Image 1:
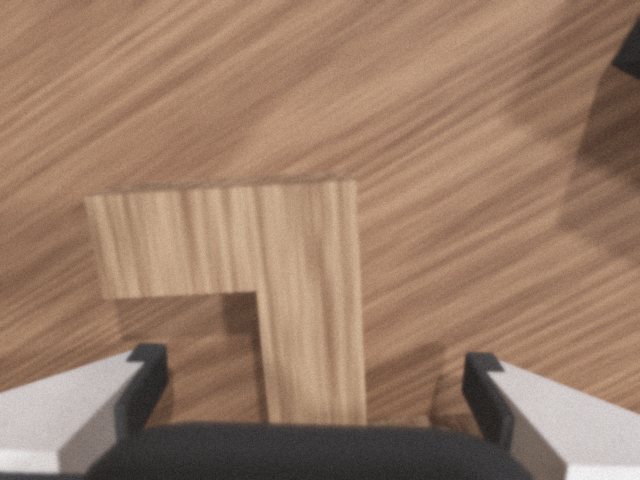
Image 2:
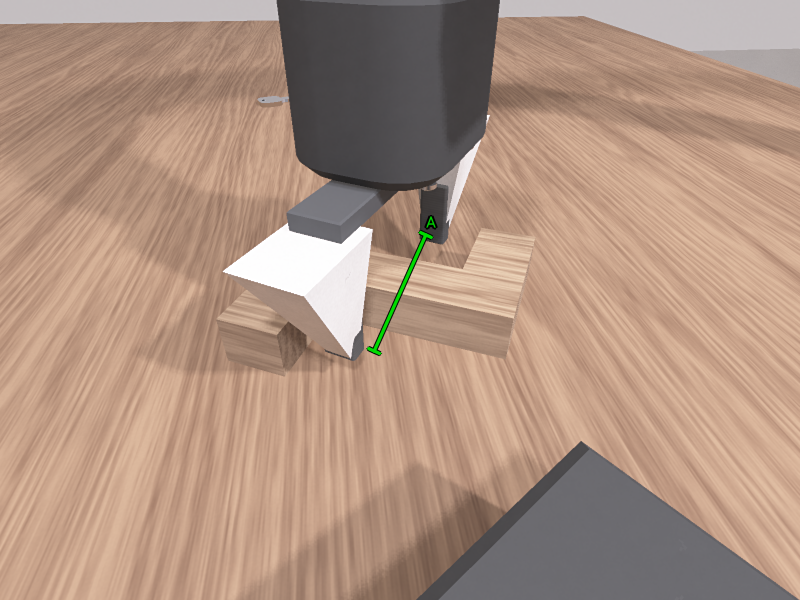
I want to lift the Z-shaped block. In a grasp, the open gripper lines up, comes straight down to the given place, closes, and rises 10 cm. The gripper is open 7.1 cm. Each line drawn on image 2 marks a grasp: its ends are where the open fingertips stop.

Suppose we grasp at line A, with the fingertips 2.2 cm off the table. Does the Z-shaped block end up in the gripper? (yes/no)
no
